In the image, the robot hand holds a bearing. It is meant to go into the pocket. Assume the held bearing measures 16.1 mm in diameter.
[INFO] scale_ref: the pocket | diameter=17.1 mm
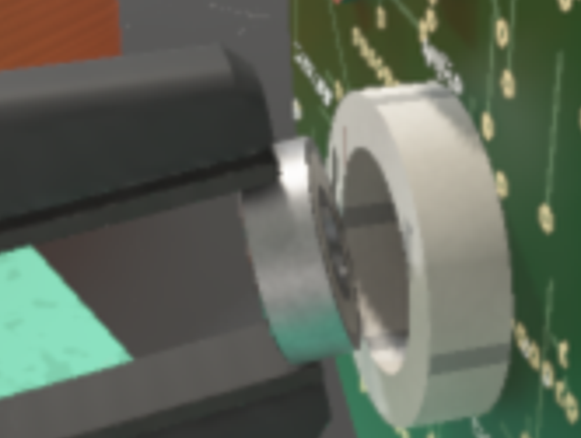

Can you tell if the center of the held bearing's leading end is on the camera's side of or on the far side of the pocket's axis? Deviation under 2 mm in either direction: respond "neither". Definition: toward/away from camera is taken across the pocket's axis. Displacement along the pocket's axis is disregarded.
neither

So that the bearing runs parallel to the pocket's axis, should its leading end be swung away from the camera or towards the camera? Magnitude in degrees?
Away, 21°

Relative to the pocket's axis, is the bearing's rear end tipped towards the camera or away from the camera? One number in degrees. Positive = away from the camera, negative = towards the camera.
21

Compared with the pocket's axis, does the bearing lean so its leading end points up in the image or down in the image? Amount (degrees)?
Up, 5°

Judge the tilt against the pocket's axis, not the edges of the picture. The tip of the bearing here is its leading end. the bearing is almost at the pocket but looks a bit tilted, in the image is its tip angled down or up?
its tip is angled up.
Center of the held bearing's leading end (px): (334, 243)
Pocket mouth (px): (373, 259)
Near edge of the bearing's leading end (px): (319, 248)
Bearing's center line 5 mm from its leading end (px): (268, 258)
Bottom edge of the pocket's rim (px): (389, 373)
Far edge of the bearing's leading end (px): (346, 238)
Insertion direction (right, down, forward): [0.94, -0.12, 0.31]
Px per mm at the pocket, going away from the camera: 3.6
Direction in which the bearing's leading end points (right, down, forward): [0.97, -0.23, -0.05]
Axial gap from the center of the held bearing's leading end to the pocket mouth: 3 mm
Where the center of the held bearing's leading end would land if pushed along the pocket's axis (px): (374, 237)
